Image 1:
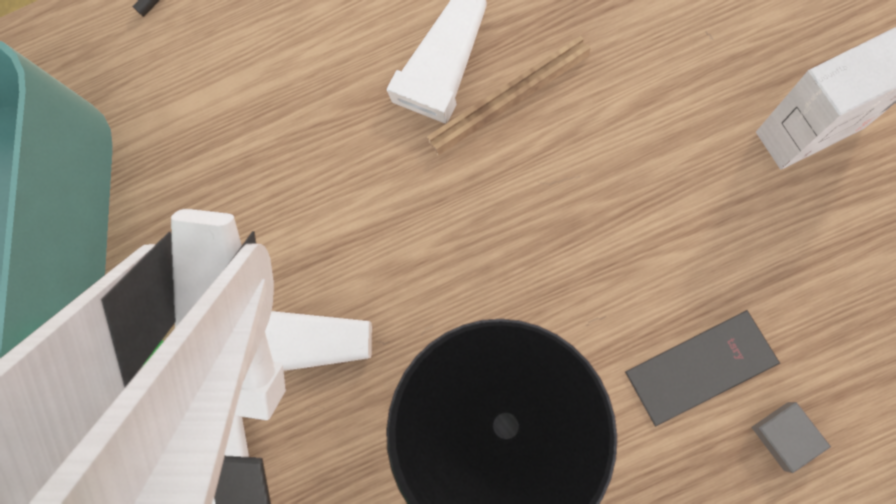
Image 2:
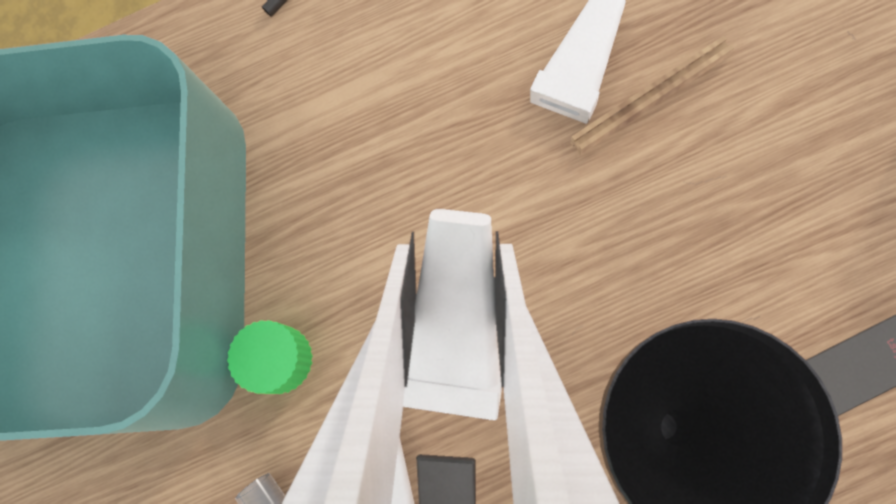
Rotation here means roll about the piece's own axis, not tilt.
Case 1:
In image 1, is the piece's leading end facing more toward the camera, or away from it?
Away
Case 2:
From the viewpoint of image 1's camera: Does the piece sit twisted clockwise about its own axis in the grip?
Yes
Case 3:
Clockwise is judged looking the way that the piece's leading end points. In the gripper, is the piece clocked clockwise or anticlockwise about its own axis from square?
Clockwise
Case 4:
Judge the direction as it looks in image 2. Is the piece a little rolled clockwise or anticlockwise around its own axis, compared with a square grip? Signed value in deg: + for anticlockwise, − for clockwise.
-9
